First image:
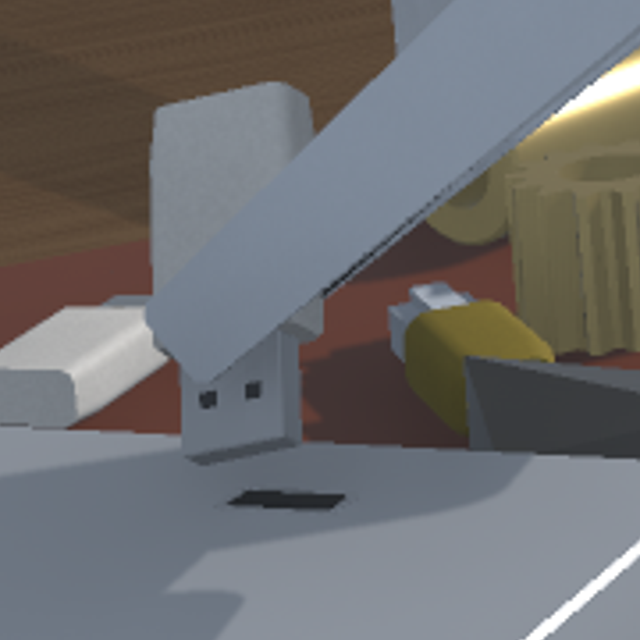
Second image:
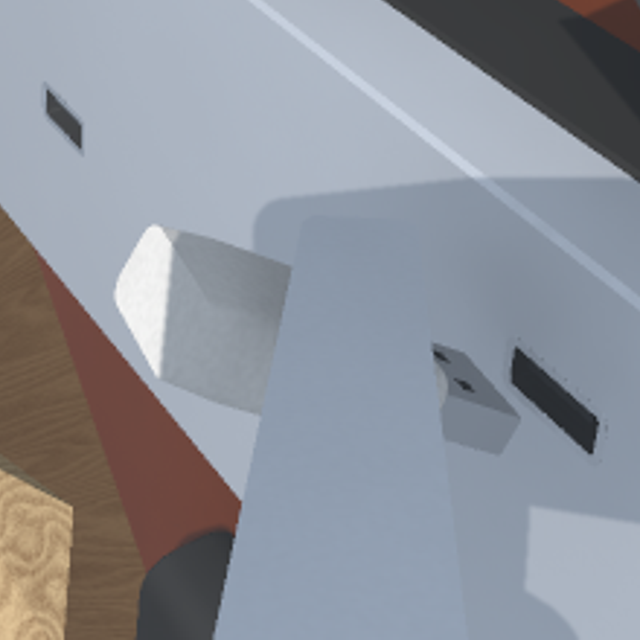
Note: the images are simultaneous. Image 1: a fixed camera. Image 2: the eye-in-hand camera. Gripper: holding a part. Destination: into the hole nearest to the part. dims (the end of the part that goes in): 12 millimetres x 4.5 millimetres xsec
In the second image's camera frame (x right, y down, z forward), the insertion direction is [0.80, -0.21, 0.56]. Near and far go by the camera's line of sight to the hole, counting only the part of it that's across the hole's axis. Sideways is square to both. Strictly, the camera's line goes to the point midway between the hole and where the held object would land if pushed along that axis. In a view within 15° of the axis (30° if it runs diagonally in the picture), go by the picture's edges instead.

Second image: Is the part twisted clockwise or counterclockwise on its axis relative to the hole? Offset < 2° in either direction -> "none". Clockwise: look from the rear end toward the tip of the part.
Counterclockwise
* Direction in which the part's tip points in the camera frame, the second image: [0.76, 0.39, 0.52]
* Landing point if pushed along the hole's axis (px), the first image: (247, 502)
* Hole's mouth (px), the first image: (287, 500)
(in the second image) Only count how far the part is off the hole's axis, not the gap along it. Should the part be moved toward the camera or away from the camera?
toward the camera
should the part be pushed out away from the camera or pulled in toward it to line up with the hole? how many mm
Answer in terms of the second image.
pulled in toward the camera, 3.4 mm
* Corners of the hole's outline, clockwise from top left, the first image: (224, 505), (247, 489), (350, 495), (328, 511)
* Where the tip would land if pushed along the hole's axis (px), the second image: (523, 382)
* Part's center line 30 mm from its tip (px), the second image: (244, 326)
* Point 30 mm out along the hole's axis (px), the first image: (259, 229)
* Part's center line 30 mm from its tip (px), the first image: (234, 185)
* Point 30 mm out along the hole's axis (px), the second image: (307, 525)
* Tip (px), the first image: (242, 451)
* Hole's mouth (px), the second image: (553, 399)
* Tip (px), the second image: (482, 403)
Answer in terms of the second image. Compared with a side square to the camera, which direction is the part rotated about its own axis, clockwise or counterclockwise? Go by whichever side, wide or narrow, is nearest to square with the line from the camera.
Clockwise
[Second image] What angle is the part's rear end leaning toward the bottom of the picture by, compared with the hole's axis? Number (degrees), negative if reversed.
-30
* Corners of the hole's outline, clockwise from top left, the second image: (515, 344), (600, 419), (592, 457), (509, 381)
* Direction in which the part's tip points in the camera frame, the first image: [0.12, 0.90, -0.41]
